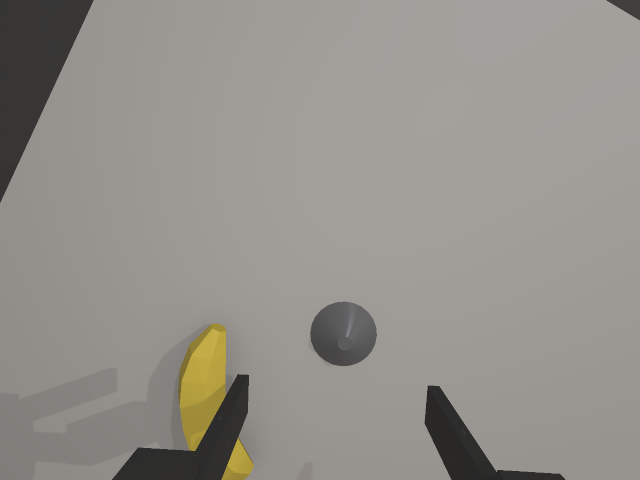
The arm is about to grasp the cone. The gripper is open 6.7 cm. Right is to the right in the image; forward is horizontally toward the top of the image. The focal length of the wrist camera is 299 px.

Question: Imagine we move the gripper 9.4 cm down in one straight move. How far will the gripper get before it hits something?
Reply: About 7.6 cm
